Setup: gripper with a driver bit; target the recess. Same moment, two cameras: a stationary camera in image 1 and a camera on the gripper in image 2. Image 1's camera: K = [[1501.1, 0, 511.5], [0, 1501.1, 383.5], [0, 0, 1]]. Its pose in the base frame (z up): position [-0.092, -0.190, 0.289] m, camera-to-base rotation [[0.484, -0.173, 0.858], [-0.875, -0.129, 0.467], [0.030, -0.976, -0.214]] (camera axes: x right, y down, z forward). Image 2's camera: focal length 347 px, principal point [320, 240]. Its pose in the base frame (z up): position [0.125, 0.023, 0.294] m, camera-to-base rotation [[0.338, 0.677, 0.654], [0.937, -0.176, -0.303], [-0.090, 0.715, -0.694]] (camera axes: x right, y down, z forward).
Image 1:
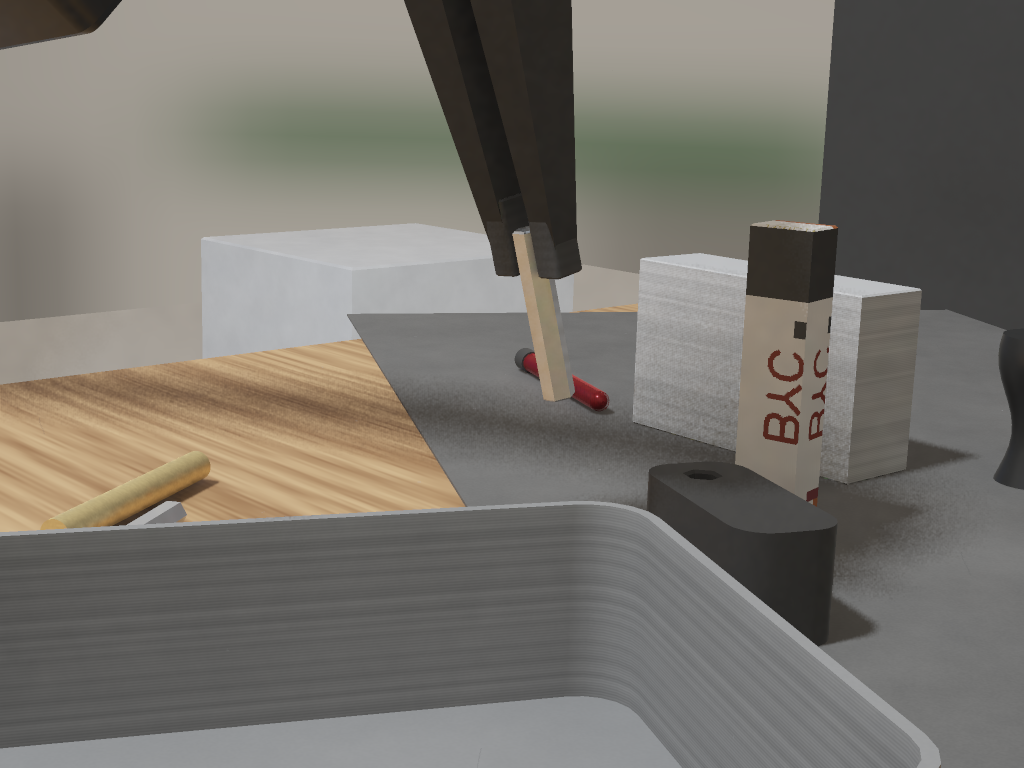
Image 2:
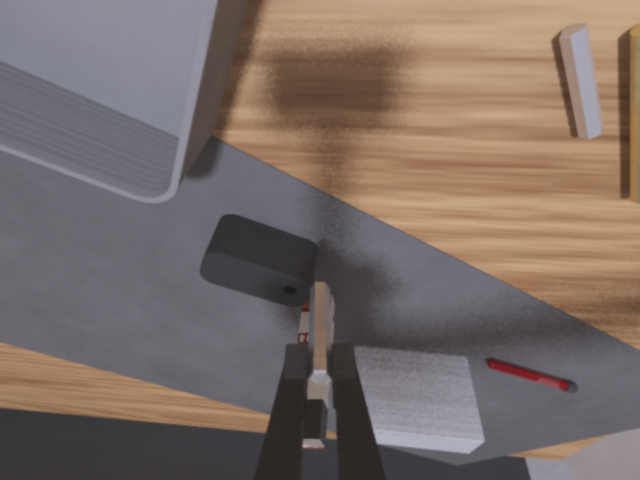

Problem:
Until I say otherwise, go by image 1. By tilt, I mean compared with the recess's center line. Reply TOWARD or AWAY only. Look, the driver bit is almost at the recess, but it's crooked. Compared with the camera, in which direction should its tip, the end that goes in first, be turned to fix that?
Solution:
TOWARD

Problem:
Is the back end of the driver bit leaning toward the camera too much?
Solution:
Yes

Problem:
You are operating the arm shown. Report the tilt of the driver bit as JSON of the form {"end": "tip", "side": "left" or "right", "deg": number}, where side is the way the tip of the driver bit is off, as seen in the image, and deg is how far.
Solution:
{"end": "tip", "side": "right", "deg": 12}

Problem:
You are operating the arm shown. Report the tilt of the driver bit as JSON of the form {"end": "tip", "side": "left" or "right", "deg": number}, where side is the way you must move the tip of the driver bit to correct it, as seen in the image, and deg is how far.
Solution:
{"end": "tip", "side": "left", "deg": 12}
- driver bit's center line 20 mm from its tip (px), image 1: [545, 321]

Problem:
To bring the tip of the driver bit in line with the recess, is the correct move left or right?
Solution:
right

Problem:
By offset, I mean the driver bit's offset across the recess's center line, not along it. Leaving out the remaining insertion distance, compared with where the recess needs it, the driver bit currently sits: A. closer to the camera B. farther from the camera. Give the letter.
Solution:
A

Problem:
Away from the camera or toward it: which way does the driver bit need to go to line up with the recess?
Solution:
away
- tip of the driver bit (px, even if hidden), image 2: [319, 287]
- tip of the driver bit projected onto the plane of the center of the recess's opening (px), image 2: [324, 250]
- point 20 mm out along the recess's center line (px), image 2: [284, 323]
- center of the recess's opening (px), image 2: [290, 291]
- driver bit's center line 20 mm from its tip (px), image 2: [319, 323]
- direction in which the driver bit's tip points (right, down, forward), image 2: [0.00, -0.56, 0.83]
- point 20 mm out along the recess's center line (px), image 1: [707, 399]
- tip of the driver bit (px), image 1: [559, 397]
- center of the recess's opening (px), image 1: [702, 474]
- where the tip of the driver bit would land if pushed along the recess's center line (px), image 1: [556, 480]

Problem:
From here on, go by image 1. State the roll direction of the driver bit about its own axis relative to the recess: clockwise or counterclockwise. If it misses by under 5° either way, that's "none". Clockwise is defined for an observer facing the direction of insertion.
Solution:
counterclockwise

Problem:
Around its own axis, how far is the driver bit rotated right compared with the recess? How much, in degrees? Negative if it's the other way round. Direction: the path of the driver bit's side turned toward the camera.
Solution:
+23

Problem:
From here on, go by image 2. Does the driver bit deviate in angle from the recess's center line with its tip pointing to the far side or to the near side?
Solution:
far side

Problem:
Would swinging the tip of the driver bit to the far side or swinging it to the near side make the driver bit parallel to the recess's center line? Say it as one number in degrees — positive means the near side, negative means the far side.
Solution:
+12

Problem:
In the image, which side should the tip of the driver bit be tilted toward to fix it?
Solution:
Right

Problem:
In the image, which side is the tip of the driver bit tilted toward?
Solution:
Left
